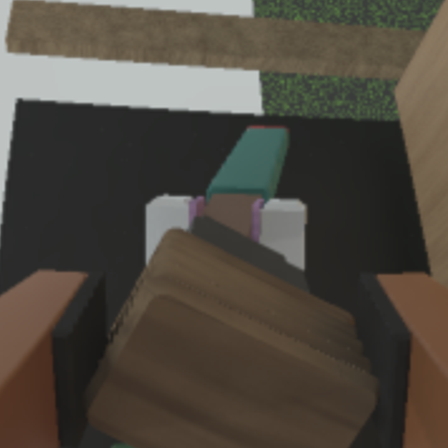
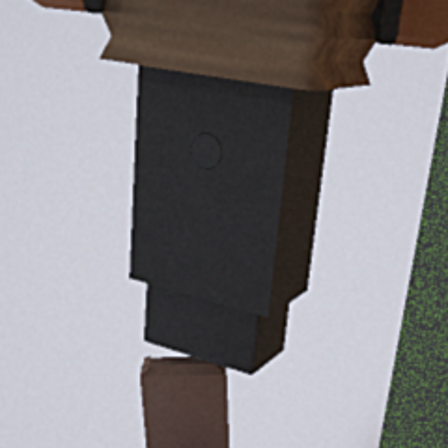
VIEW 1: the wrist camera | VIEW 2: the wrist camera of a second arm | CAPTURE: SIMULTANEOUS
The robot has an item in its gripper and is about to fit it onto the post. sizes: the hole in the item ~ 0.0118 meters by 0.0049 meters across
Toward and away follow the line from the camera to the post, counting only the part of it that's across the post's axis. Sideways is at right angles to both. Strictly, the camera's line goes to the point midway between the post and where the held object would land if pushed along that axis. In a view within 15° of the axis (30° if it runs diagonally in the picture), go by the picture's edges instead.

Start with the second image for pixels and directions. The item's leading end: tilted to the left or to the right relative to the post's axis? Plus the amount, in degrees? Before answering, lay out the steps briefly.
Leading end at (214, 346)
30 mm back along its center line: (233, 123)
If it were straight, that would be at (204, 124)
The difference has a component of 29.7 px to the right
At about 8.23 px/mm, that's 29.7 / 8.23 = 3.6 mm
Its back end leans asin(3.6 / 30) = 7° that way, so its leading end points to the left
Answer: left, 7 degrees

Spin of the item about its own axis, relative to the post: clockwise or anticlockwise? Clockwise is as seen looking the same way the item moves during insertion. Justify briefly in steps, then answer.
Across its leading end, its midline runs from (161, 330) to (269, 363)
Matched to the post, that would run from (151, 341) to (276, 351)
So it's rolled about 28° clockwise
Answer: clockwise

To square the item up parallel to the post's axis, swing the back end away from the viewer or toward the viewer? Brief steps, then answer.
If it were straight, the item would be seen about 63° from end-on
It's seen about 66° from end-on
Its back end leans 66 - 63 = 3° away from the viewer, so its leading end points toward the viewer
Answer: toward

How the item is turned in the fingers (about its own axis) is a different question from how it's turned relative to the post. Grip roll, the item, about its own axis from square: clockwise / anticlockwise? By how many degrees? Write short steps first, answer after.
Across its leading end, its midline runs from (161, 330) to (269, 363)
Square in the fingers, that would run from (151, 341) to (276, 351)
So it's rolled about 28° clockwise
Answer: clockwise, 28 degrees

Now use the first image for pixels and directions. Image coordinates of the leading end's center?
(231, 258)

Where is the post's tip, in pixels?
(209, 263)

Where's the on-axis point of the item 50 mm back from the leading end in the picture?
(231, 374)

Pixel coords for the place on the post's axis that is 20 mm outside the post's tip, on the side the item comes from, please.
(191, 303)

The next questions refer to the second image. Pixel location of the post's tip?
(183, 360)

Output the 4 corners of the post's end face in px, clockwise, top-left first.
(143, 354), (225, 352), (224, 366), (140, 368)

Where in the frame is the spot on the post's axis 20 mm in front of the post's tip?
(174, 218)

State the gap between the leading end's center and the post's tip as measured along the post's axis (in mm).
1.2 mm

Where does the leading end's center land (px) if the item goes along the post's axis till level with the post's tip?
(214, 354)

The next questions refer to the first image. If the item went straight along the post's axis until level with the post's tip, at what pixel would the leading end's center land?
(232, 256)

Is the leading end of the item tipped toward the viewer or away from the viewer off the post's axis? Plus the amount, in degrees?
away, 5 degrees

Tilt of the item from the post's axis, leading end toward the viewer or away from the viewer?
away
